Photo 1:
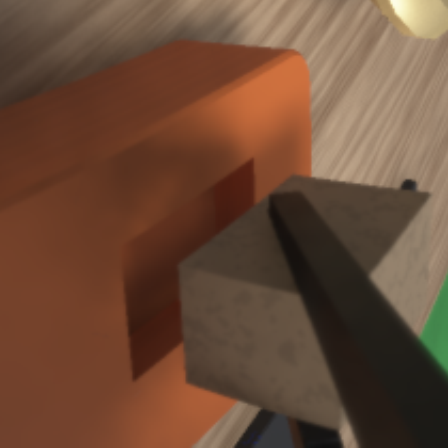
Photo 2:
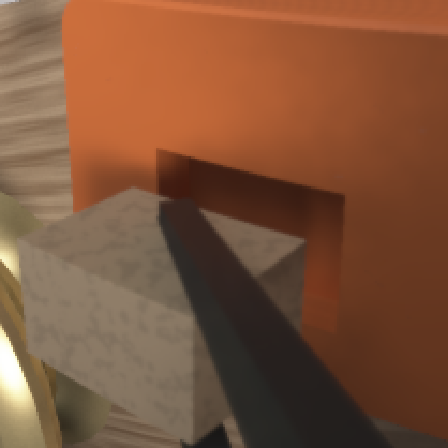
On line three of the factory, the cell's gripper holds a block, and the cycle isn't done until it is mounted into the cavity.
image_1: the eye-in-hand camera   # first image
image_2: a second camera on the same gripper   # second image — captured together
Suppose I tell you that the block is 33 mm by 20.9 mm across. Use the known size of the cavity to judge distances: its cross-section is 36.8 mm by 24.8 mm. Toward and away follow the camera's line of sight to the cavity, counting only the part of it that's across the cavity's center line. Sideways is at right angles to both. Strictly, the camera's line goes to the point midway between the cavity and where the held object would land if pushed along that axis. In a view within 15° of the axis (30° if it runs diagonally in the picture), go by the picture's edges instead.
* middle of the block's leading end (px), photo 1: (243, 273)
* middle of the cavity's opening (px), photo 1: (198, 265)
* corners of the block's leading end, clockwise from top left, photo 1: (177, 264), (292, 173), (293, 280), (185, 383)
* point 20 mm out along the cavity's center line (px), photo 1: (311, 292)
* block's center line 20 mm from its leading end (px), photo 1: (365, 300)
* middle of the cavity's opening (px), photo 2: (242, 238)
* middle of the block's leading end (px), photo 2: (213, 271)
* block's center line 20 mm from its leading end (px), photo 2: (120, 327)
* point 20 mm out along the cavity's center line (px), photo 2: (159, 290)
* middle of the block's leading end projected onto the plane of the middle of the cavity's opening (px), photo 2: (248, 248)
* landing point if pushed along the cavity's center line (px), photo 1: (193, 261)
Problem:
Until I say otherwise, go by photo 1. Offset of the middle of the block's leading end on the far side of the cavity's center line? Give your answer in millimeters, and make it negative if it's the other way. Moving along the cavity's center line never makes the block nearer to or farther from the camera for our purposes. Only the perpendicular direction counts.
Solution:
-1.8
